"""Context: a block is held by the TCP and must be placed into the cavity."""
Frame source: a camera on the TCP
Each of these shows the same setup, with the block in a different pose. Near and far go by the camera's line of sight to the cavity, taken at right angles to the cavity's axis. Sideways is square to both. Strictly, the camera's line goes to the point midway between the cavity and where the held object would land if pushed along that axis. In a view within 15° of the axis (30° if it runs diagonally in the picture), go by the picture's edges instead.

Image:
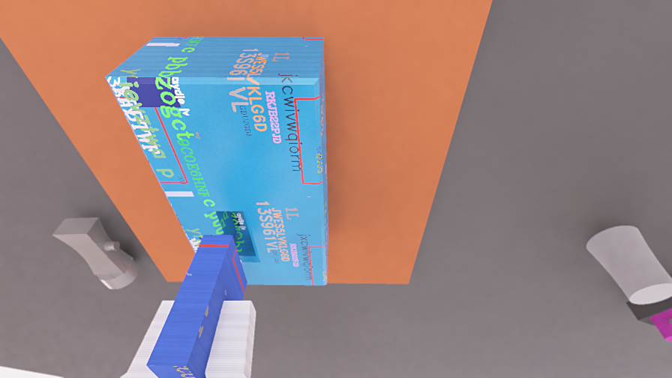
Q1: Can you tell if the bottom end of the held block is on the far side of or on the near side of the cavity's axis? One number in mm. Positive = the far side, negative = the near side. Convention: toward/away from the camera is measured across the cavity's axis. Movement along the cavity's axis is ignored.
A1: -2.2

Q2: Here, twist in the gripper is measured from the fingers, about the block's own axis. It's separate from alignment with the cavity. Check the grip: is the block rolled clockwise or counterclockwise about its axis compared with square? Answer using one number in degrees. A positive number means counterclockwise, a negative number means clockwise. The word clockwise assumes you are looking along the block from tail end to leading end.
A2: 0

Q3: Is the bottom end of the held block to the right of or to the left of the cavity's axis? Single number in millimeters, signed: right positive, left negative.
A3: -0.9

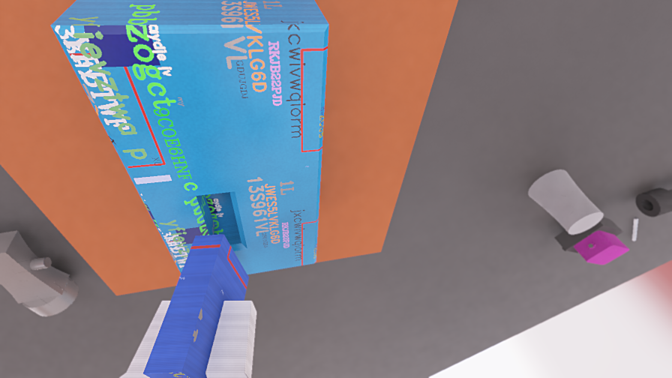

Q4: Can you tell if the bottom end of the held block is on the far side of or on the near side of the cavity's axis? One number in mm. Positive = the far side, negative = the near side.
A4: 11.8

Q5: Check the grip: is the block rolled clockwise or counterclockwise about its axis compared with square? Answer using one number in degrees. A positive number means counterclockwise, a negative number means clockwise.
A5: 6

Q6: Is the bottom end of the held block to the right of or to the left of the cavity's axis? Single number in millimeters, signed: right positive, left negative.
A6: 1.3

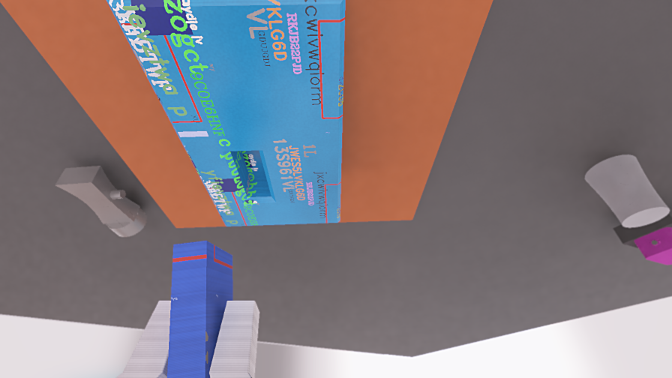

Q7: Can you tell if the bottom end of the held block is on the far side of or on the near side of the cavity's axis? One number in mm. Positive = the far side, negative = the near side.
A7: 6.2

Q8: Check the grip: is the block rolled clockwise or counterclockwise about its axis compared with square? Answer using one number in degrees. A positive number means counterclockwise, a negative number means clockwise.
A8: -2

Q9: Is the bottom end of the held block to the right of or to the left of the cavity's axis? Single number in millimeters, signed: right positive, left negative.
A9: -11.6

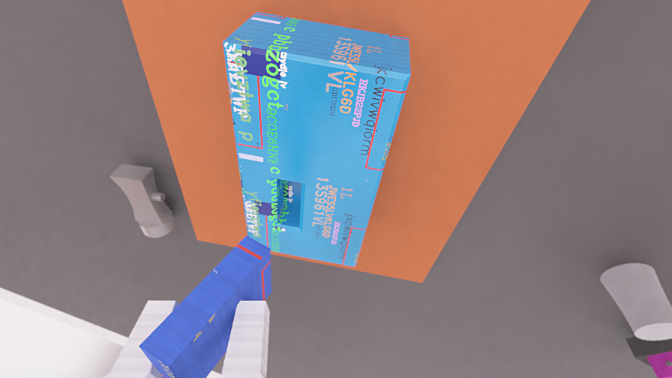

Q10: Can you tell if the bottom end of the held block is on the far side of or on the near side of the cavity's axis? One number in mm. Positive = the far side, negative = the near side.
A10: -0.1

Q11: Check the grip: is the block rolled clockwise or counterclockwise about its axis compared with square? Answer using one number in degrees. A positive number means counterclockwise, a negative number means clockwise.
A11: -8

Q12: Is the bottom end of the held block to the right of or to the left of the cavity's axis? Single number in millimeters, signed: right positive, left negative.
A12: -2.7

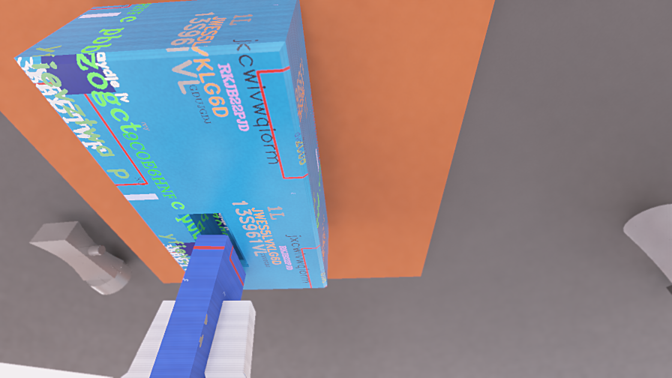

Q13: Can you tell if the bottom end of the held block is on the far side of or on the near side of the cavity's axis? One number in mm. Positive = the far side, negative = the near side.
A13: 6.5

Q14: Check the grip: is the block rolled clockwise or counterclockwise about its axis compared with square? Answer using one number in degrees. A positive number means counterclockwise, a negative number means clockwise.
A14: 0

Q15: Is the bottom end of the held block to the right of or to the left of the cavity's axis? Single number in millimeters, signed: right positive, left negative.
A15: 3.7

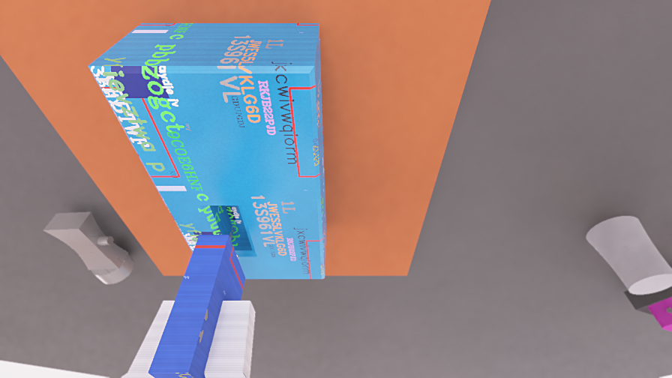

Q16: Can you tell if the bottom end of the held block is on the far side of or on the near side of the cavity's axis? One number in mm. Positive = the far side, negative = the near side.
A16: 0.0

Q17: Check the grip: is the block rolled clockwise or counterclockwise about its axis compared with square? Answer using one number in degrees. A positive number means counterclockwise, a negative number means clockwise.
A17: 0

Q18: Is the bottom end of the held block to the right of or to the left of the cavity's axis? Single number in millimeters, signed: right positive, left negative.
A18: 0.0
